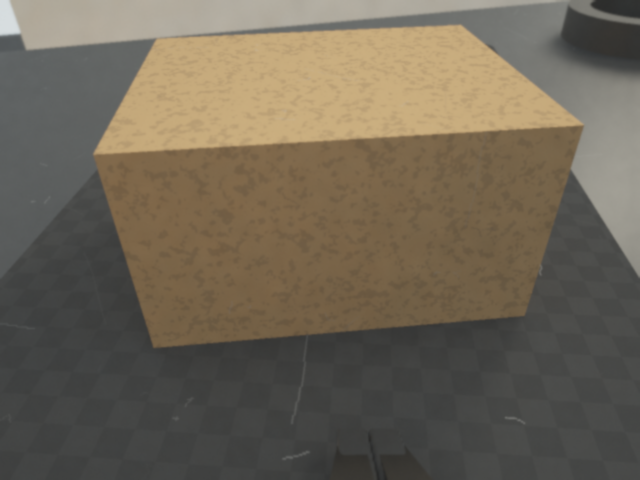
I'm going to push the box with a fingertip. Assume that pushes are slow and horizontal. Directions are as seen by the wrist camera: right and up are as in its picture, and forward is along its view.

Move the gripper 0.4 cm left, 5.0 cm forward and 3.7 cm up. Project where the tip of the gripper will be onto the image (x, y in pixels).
[343, 278]

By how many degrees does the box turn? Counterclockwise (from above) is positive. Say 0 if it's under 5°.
0

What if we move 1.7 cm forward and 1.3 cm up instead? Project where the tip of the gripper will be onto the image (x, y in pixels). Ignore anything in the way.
[362, 372]
